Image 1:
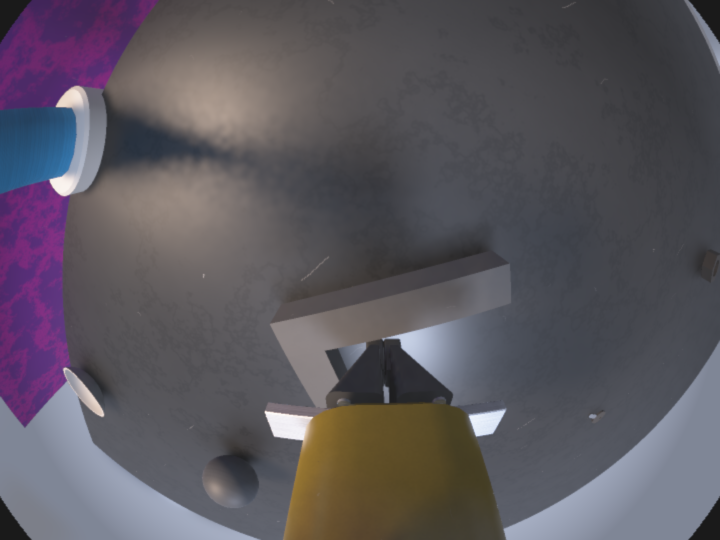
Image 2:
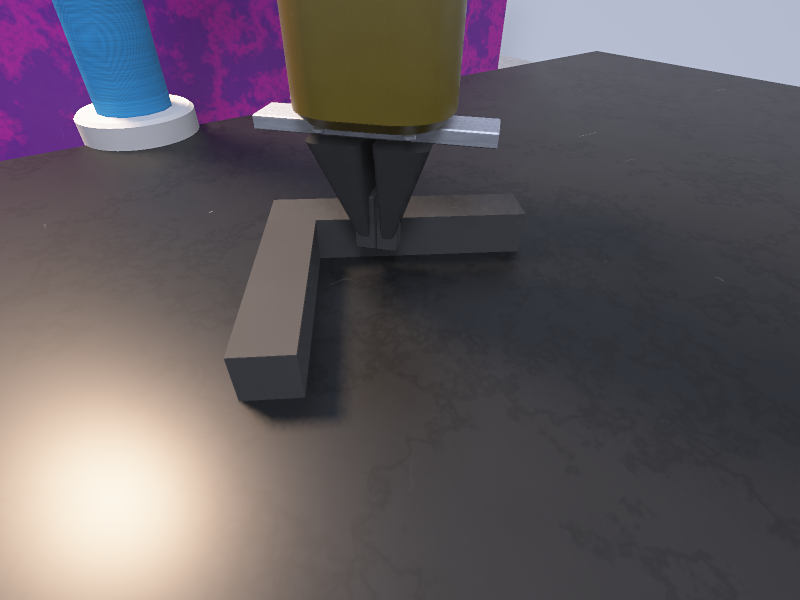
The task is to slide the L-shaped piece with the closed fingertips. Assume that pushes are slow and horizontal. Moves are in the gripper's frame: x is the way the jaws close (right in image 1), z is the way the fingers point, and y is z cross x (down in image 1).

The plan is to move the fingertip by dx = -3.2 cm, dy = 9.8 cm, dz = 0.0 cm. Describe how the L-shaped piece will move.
It slides, and turns clockwise by about 15° (seen from above).
